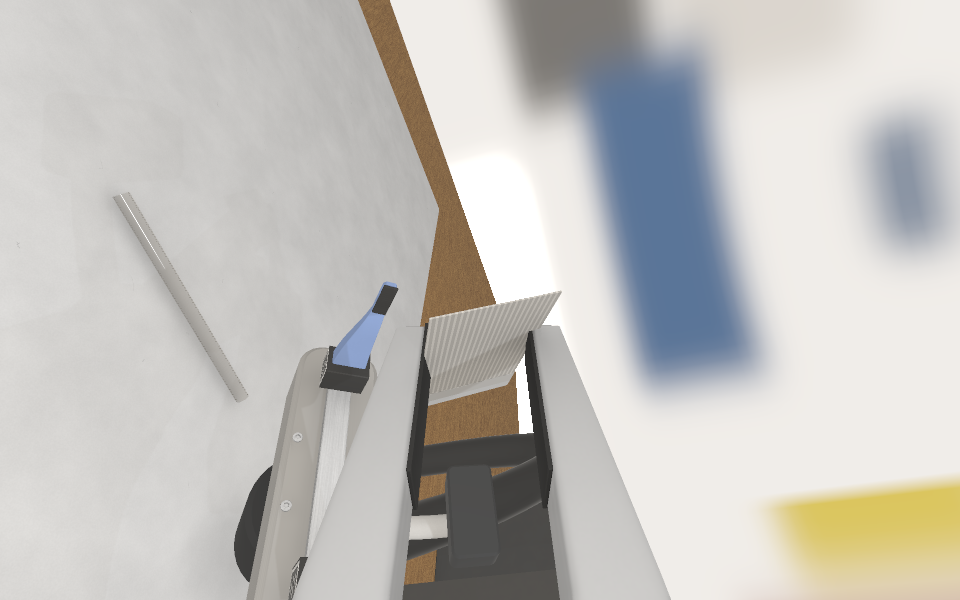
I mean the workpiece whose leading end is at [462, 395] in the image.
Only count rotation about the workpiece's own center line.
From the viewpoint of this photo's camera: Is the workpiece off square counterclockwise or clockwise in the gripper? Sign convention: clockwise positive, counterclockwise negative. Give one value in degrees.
-18
